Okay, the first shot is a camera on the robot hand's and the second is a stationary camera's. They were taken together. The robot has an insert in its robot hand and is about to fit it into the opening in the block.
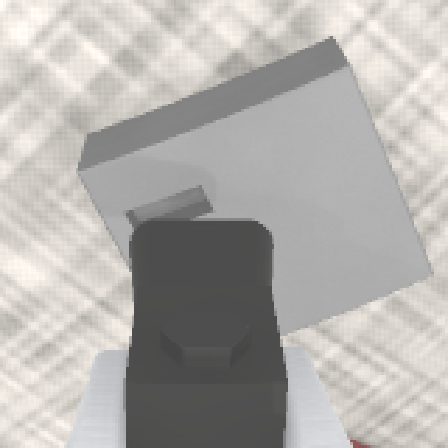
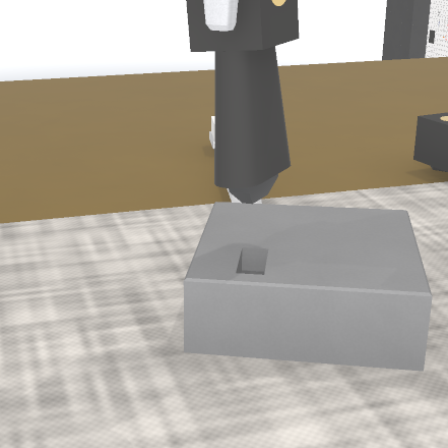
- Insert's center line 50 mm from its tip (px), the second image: [244, 25]

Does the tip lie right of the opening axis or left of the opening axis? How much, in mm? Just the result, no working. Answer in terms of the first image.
Right, 7.2 mm

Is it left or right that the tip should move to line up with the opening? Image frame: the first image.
Left

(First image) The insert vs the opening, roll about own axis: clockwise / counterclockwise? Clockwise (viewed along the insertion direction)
Clockwise

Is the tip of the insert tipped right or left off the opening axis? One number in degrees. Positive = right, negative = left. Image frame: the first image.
1

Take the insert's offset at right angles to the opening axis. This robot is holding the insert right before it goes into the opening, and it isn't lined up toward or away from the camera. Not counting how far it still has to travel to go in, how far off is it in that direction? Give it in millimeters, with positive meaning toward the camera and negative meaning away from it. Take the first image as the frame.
+3.4 mm

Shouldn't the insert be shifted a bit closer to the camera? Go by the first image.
No
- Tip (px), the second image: [255, 198]
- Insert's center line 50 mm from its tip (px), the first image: [203, 355]
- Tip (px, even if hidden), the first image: [201, 233]
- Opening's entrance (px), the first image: [169, 211]
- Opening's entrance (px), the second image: [252, 260]
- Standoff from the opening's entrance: 16.5 mm

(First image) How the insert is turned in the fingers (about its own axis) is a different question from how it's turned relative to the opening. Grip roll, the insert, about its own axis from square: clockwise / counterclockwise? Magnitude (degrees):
0°
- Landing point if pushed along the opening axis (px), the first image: [199, 199]
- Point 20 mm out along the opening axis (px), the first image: [168, 254]

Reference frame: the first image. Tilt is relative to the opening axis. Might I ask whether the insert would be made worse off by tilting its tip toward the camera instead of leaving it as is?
No
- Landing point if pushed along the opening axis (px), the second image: [253, 250]

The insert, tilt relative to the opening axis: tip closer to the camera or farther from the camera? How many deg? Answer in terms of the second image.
Closer, 2°

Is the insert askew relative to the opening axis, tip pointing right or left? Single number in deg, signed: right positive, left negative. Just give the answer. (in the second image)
5
